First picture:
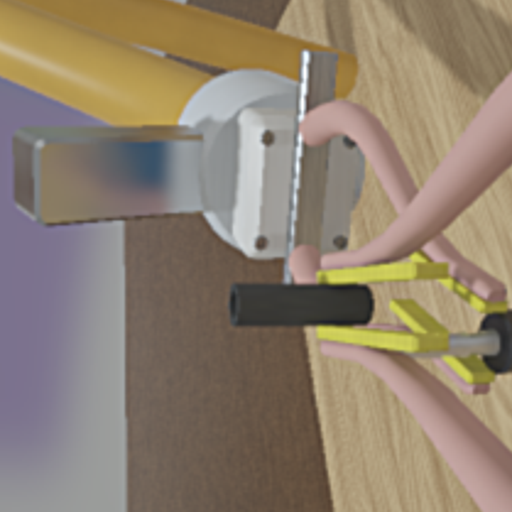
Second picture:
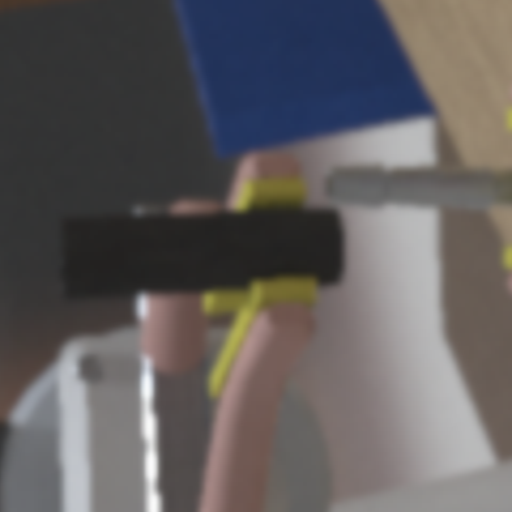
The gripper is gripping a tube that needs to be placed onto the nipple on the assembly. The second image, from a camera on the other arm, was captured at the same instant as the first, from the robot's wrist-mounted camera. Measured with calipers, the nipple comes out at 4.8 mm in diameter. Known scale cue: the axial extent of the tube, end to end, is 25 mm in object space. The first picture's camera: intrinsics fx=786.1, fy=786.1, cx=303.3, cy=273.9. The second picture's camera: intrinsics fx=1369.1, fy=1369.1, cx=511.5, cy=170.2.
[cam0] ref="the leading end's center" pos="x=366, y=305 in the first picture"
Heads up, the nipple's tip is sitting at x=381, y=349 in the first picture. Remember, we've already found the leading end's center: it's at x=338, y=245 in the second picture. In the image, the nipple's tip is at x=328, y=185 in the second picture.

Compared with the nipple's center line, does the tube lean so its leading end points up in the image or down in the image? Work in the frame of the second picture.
up
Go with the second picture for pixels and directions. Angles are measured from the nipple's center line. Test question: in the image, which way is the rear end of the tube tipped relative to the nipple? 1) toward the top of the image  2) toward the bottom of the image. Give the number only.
2
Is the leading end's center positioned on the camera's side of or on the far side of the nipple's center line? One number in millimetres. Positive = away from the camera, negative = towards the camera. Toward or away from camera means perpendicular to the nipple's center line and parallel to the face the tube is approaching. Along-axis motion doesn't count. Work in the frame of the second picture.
-7.2
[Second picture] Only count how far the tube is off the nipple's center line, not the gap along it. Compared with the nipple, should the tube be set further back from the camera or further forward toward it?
Further back
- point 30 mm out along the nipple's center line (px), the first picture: x=215, y=361
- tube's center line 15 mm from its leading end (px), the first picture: x=288, y=304
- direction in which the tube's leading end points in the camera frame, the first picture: [0.95, 0.01, 0.32]
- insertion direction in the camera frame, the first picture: [0.95, -0.03, 0.32]
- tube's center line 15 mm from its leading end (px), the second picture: x=177, y=253
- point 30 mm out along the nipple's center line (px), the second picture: x=12, y=182
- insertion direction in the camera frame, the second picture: [0.95, 0.01, 0.31]
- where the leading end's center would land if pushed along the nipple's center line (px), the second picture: x=341, y=245
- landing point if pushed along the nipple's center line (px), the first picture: x=368, y=304
